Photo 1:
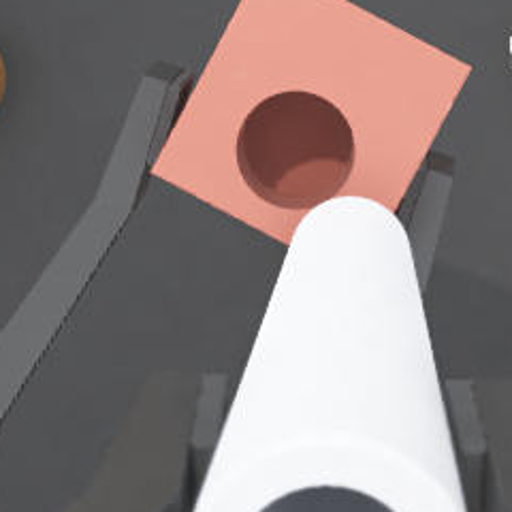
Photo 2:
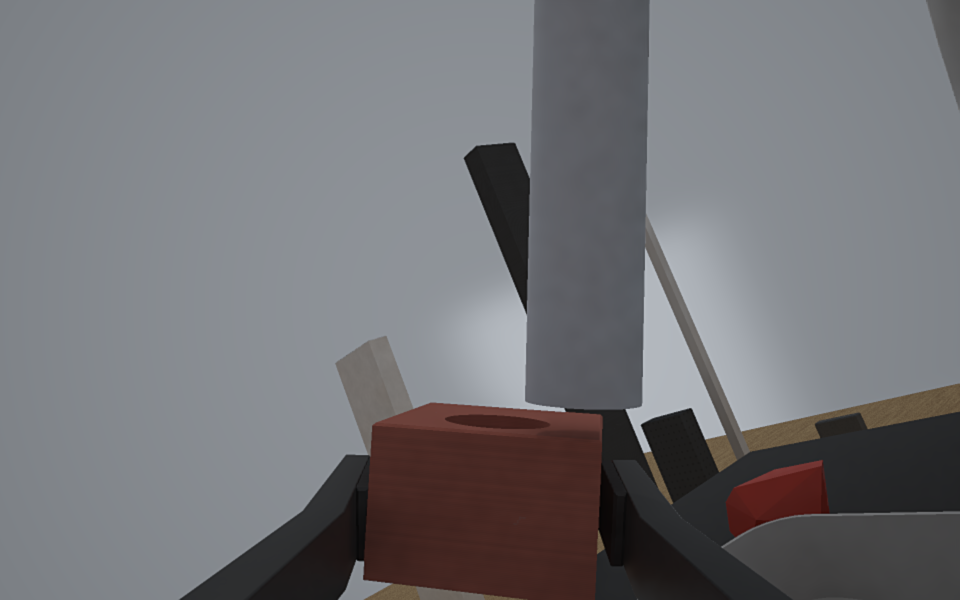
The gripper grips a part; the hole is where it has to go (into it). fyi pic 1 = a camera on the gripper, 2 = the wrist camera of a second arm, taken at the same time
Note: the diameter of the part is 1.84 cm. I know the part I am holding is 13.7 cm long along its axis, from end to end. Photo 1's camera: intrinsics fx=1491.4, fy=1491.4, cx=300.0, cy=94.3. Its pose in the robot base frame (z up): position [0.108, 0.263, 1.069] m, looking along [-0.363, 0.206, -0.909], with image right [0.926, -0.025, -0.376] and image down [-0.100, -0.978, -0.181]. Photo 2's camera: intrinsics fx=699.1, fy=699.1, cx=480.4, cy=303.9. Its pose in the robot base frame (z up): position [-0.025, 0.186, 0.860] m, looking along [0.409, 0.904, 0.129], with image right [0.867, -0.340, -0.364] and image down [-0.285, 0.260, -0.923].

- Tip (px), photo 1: [350, 256]
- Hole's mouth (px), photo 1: [295, 150]
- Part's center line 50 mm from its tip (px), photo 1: [346, 318]
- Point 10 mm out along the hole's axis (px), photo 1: [294, 155]
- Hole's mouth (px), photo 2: [497, 421]
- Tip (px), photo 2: [582, 402]
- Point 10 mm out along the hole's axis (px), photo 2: [500, 364]
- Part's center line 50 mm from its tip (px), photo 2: [589, 90]
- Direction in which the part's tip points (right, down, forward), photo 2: [-0.03, 1.00, -0.03]
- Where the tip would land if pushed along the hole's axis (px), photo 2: [581, 435]
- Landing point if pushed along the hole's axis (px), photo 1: [349, 251]
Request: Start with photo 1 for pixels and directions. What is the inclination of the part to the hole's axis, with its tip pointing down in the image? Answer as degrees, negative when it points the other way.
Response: 0
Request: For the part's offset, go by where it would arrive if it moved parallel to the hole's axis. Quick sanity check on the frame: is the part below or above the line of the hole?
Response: Below
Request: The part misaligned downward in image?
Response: Yes
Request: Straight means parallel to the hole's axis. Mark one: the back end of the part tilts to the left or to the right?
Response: left
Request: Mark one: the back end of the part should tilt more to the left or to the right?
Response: right
